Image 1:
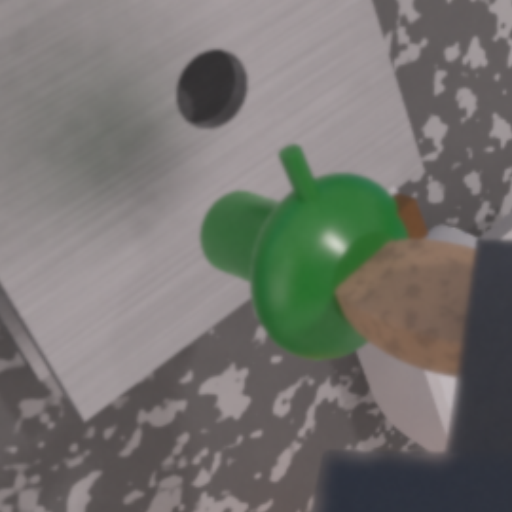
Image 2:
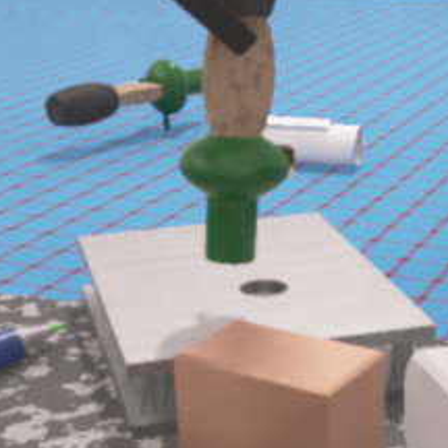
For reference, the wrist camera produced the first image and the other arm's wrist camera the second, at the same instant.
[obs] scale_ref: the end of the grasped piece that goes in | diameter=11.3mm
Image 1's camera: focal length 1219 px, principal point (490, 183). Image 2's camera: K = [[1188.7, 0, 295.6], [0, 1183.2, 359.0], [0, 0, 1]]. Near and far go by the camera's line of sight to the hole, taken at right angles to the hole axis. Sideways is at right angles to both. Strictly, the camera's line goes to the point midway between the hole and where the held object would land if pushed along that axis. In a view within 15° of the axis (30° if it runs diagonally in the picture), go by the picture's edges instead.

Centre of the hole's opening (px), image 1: (212, 89)
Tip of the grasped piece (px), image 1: (233, 230)
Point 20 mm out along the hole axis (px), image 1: (295, 128)
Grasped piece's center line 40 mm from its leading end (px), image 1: (444, 306)
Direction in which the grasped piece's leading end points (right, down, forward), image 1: [-0.74, -0.19, 0.64]
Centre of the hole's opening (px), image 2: (263, 287)
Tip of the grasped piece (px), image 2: (229, 258)
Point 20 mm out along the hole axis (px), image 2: (260, 206)
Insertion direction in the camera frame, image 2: [0.02, 0.91, 0.40]
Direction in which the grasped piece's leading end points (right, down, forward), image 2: [-0.06, 0.95, 0.32]
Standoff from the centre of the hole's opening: 13 mm
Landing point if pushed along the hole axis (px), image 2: (232, 311)
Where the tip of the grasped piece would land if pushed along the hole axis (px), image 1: (184, 201)
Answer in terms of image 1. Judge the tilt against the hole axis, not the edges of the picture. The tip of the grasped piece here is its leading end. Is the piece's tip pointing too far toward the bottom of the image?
Yes
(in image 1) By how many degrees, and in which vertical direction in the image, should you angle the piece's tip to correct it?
7° up
